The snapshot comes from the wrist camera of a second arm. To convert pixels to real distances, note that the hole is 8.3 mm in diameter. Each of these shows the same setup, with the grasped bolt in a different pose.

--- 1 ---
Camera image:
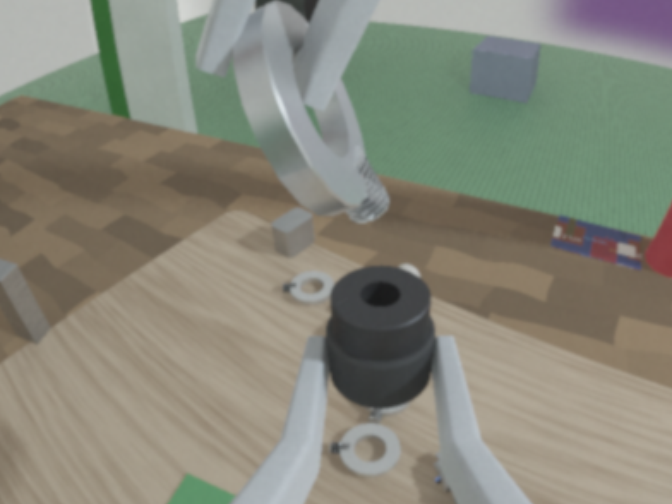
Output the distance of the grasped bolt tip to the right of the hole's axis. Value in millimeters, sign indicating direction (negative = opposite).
-1.9

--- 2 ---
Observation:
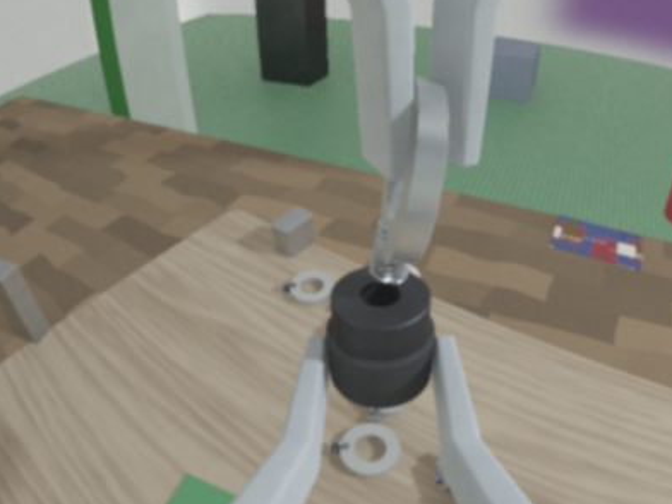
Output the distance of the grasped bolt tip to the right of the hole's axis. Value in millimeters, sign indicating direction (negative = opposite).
1.6

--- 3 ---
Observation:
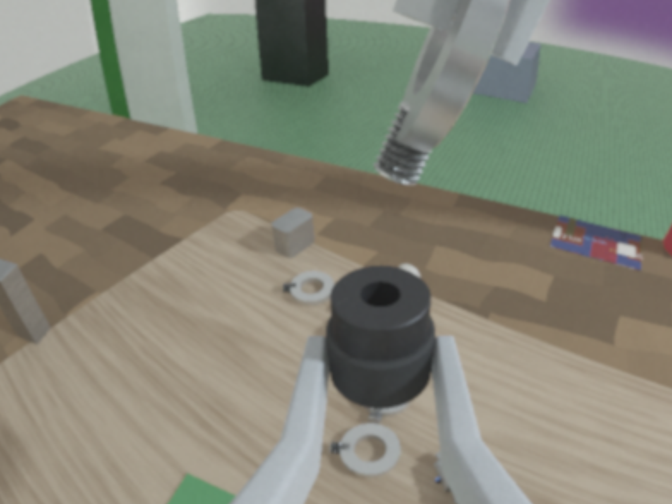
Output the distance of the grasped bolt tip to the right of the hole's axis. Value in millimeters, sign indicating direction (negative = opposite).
2.4

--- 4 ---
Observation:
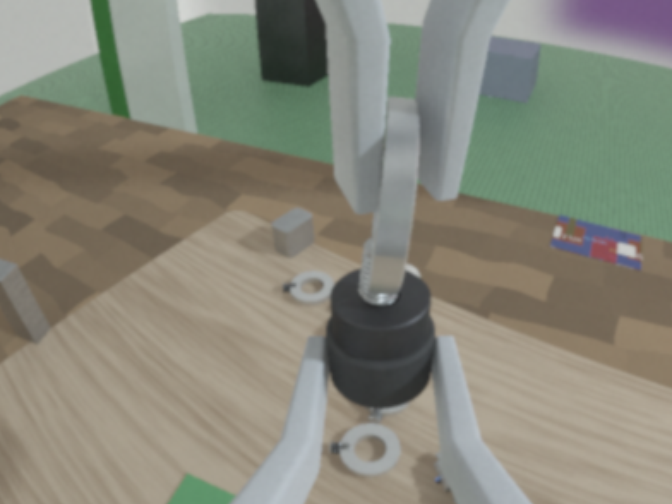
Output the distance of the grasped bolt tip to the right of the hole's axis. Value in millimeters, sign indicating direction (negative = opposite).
-0.4

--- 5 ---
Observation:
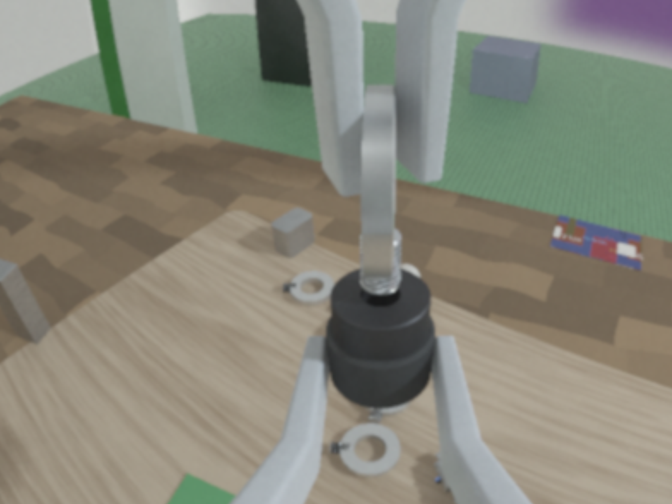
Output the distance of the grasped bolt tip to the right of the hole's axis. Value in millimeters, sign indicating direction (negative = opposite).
0.0

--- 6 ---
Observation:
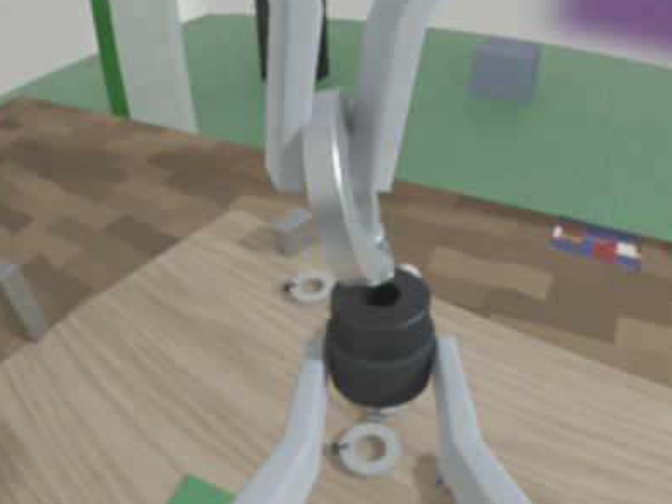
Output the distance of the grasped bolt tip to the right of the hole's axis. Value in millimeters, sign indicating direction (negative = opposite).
-0.9

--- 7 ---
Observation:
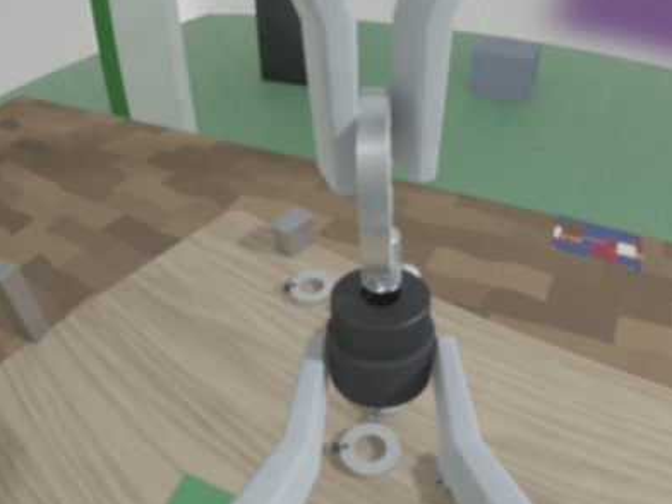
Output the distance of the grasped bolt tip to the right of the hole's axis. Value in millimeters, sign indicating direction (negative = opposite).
0.3

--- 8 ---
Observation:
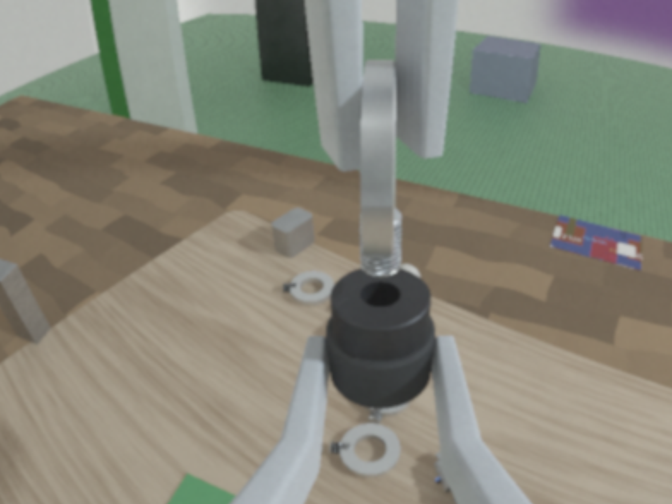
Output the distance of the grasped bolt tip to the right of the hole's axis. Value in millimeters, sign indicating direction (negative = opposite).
0.0
